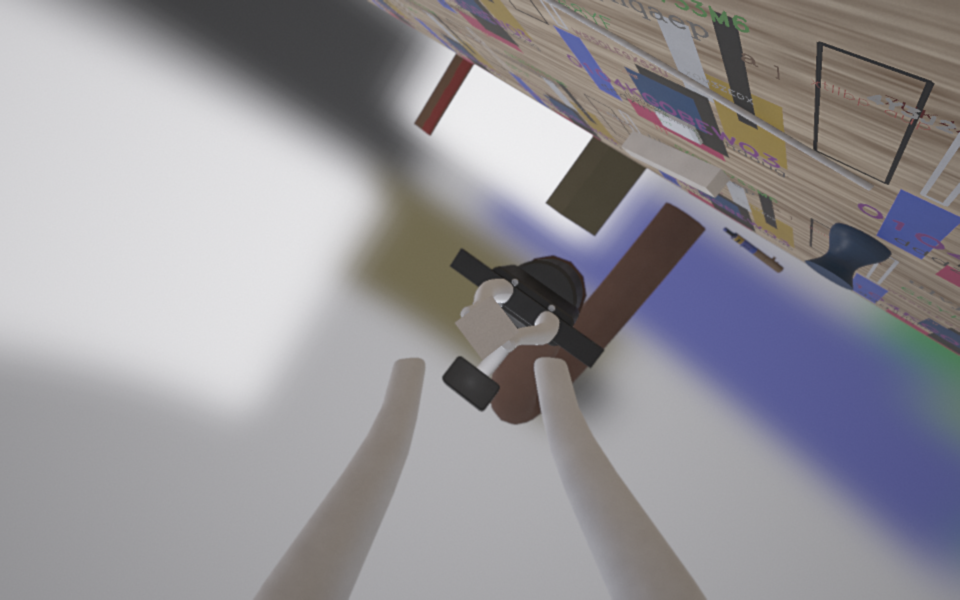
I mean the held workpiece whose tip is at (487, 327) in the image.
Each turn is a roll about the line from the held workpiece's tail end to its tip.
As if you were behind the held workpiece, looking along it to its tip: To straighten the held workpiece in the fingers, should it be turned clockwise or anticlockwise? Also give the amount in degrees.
clockwise, 16°
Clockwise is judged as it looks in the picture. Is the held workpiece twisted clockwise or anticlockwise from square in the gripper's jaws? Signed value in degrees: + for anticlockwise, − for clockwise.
-16
